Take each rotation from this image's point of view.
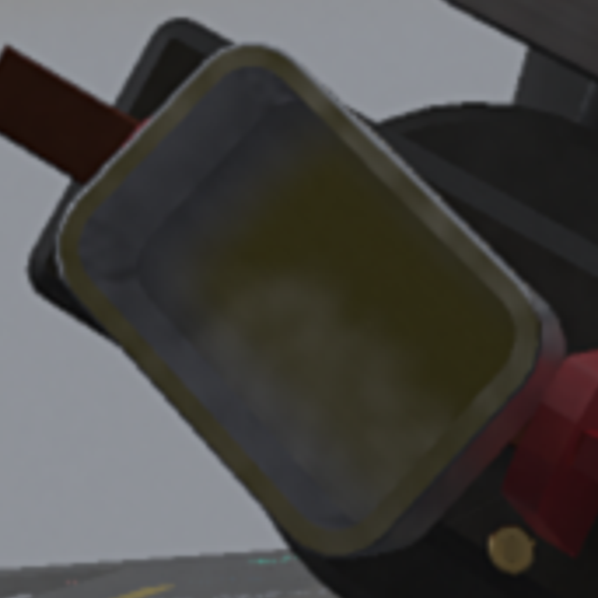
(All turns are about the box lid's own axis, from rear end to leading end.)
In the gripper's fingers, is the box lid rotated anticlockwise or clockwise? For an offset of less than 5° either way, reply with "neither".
Clockwise
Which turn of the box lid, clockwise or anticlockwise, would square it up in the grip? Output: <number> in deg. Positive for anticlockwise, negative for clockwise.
15.3
